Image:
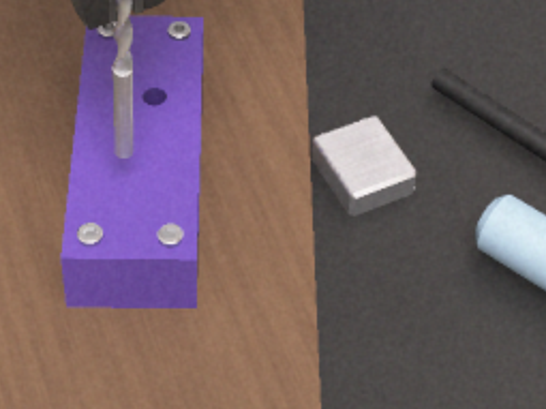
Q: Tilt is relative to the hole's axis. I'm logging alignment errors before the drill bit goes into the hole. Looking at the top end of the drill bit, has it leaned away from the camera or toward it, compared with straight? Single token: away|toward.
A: toward
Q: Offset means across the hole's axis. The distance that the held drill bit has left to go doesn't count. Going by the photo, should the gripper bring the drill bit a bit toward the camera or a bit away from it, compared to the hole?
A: A bit away from the camera, 25.9 mm.
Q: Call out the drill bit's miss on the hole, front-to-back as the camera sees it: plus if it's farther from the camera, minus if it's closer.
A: -25.9 mm
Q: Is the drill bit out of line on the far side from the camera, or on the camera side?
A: On the camera side, 25.9 mm.
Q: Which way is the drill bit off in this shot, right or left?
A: It's off to the left.
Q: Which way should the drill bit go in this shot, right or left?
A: It should go right.
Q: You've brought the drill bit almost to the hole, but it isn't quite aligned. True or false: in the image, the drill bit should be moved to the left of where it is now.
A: False
